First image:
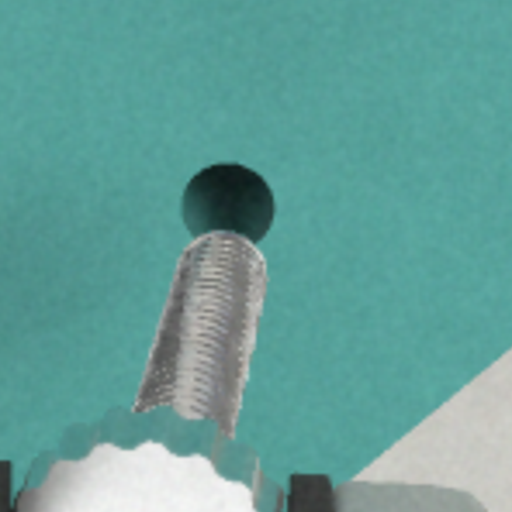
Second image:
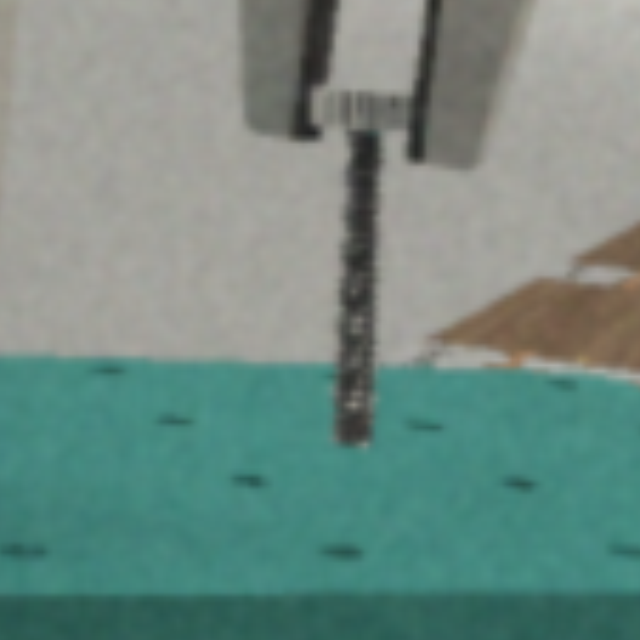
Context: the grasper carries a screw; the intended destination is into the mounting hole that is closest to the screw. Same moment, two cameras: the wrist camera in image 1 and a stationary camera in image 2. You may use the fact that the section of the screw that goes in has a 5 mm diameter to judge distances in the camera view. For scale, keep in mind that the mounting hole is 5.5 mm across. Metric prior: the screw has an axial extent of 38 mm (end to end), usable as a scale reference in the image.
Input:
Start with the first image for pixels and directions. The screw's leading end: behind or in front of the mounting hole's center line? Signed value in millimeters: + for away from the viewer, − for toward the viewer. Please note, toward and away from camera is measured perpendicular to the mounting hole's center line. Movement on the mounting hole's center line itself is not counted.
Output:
-0.2
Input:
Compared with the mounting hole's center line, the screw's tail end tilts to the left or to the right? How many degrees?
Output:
left, 3.6°
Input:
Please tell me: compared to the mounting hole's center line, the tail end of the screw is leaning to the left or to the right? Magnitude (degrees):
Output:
left, 3.6°
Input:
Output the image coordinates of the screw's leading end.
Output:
(223, 271)
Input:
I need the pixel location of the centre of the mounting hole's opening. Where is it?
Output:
(227, 207)
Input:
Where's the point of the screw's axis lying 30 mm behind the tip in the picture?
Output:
(163, 495)
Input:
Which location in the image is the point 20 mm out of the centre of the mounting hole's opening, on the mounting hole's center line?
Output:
(219, 328)
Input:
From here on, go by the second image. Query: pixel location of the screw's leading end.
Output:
(352, 443)
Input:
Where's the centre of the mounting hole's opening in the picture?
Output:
(340, 551)
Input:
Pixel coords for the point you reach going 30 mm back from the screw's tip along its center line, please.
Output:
(364, 167)
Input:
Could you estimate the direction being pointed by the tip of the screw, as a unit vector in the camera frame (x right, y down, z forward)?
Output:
[-0.05, 1.00, 0.03]
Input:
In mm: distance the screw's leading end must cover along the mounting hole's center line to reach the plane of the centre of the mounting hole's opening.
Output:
11.9 mm
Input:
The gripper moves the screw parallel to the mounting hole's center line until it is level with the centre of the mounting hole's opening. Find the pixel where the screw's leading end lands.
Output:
(341, 551)
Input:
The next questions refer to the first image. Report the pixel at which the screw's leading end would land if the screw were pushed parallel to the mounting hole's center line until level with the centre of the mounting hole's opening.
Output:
(227, 204)
